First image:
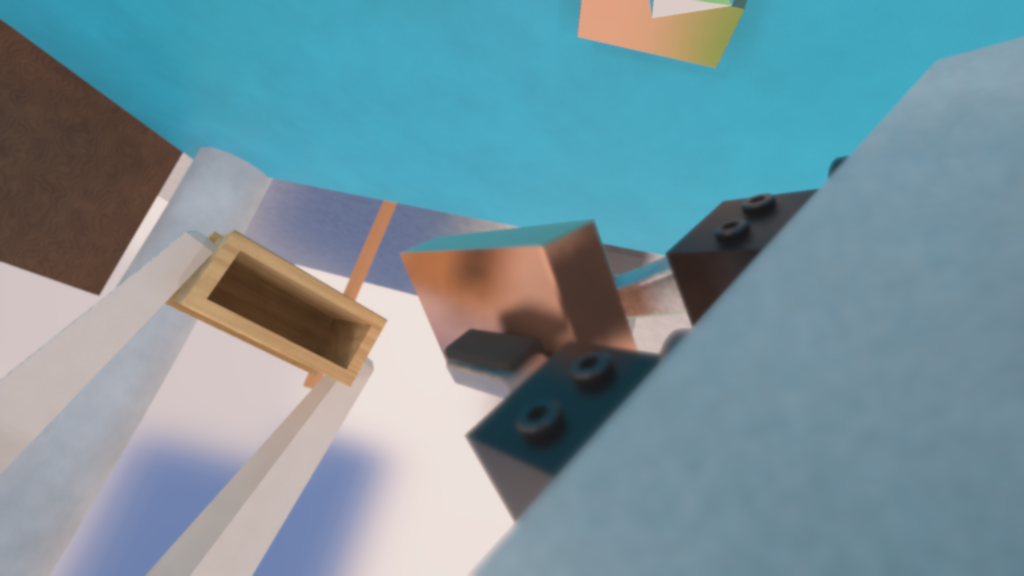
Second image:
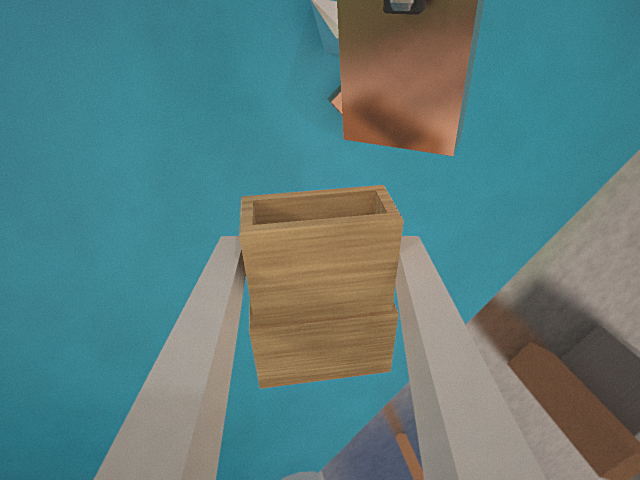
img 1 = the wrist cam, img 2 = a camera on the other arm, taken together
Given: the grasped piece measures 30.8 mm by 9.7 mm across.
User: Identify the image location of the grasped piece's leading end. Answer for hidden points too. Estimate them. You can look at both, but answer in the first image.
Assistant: (442, 304)
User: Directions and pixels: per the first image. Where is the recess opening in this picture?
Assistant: (296, 313)
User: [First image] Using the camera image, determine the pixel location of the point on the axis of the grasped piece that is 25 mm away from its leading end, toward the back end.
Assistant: (488, 313)
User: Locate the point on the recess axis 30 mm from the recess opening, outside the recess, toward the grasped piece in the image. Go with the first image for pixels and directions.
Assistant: (339, 321)
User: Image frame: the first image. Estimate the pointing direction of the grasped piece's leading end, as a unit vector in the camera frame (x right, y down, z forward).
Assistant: [-0.49, -0.03, 0.87]
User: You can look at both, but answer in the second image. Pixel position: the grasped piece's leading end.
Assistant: (400, 140)
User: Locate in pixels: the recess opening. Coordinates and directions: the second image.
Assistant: (318, 206)
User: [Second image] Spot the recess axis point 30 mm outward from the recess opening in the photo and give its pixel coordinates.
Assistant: (315, 81)
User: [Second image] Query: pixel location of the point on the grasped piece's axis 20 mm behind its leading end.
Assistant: (405, 66)
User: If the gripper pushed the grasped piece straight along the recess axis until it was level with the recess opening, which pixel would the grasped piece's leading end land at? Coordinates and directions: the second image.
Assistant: (397, 169)
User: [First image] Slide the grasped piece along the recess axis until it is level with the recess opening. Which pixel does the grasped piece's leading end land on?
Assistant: (425, 302)
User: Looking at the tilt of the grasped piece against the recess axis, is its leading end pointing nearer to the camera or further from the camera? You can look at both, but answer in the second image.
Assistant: Further
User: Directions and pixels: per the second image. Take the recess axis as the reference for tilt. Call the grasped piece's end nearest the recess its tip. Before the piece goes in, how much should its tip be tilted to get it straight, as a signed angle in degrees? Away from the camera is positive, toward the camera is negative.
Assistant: -6°
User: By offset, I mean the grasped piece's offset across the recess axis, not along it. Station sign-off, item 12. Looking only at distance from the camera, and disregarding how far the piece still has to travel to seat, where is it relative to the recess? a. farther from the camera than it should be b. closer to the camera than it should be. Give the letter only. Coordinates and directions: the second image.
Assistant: a
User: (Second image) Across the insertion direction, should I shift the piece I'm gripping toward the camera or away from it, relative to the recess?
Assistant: I should shift it toward the camera.
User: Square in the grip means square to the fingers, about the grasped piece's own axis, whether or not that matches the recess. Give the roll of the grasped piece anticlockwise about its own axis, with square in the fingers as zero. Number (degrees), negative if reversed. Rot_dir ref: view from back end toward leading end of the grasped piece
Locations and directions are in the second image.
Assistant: -7
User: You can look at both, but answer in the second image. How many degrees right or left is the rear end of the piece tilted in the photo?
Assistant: 3° left.
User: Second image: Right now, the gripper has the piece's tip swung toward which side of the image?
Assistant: Right
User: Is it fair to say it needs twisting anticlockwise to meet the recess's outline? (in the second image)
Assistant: Yes
